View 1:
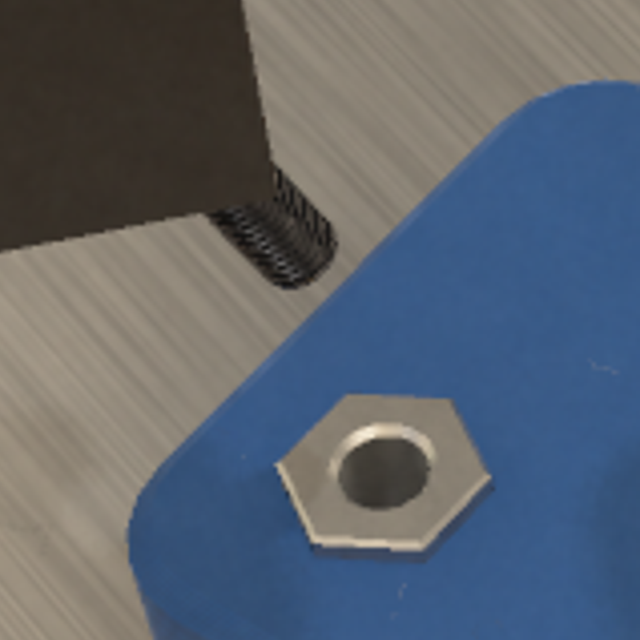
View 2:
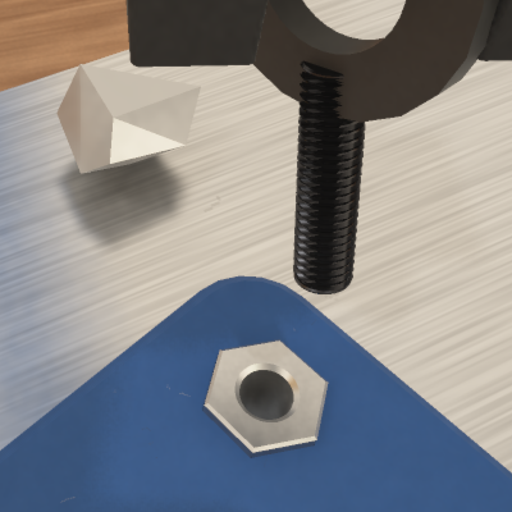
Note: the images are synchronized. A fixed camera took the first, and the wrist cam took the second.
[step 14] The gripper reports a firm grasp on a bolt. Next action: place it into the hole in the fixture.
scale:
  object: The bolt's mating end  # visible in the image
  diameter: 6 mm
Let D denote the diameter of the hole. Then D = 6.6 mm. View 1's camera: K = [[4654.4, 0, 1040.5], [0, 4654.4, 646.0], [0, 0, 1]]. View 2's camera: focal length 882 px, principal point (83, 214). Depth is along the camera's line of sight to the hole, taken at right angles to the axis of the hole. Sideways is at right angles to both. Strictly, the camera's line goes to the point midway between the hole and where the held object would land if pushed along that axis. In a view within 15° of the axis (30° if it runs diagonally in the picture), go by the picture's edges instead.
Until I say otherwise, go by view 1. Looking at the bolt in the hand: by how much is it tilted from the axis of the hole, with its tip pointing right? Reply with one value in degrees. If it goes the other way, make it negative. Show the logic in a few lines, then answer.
Tip at (299, 252)
10 mm back along its center line: (233, 183)
If it were straight, that would be at (276, 156)
The difference has a component of 48.1 px left
At about 15.26 px/mm, that's 48.1 / 15.26 = 3.2 mm
Its top leans asin(3.2 / 10) = 19° that way, so its tip points right
Answer: 19

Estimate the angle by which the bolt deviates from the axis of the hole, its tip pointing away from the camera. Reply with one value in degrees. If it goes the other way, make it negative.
6

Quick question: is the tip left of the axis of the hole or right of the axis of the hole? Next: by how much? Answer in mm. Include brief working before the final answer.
Tip at (299, 252), hole at (382, 467)
Gap along the axis ≈ 22.1 mm
Pushed straight in, it lands at (345, 448)
Its miss has a component of 32.6 px left
Scale that way ≈ 14.04 px/mm
Offset = 32.6 / 14.04 = 2.3 mm
Answer: left, 2.3 mm

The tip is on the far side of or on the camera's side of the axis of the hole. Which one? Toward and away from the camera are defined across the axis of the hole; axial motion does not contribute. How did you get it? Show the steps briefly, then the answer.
View 1: tip at (299, 252), hole at (382, 467)
View 2: tip at (322, 277), hole at (267, 392)
Let g be the gap along the axis, d the offset away from view 1's camera, and s the offset to the right in view 1
s ≈ -2.3 mm
In view 1 it looks 15.4 mm out along the axis: 0.61 g + 0.79 d = 15.4
In view 2 it looks 1.1 mm across the axis (right is positive): 0.9 d + 0.44 s = 1.1
Solving: g = 22.2 mm, d = 2.3 mm
Answer: far side

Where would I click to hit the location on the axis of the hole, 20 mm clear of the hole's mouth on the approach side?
(343, 291)

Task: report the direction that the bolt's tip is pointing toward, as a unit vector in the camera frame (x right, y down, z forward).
[0.30, 0.39, 0.87]

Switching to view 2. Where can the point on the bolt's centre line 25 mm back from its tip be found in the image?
(336, 53)

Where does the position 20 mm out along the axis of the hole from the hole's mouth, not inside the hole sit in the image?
(299, 308)

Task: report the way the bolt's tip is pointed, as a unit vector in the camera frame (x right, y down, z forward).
[0.11, 0.81, 0.57]

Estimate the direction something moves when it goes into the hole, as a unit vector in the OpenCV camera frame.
[0.00, 0.59, 0.80]

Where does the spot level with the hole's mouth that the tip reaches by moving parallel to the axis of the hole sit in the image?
(283, 374)

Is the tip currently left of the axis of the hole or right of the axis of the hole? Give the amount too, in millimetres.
right, 1.0 mm
